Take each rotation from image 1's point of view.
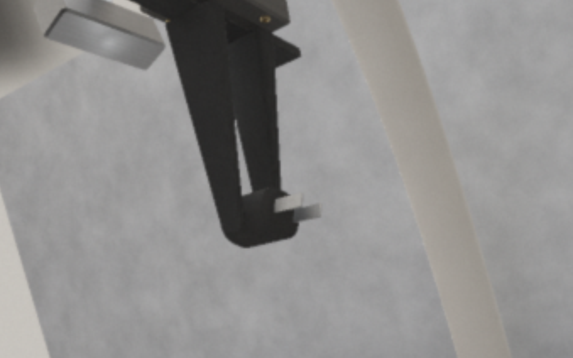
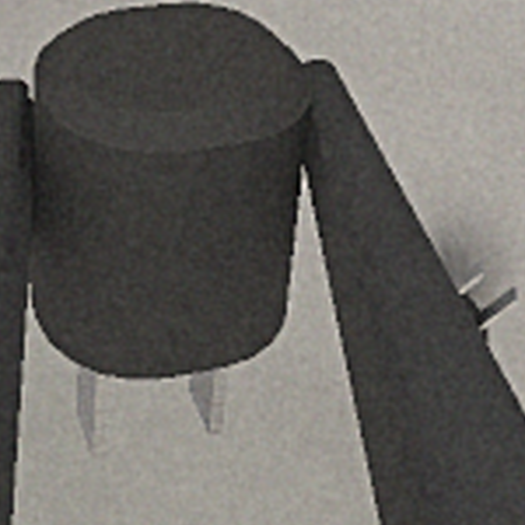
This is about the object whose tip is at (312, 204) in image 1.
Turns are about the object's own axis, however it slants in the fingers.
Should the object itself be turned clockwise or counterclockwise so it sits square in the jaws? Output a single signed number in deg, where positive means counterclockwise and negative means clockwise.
16
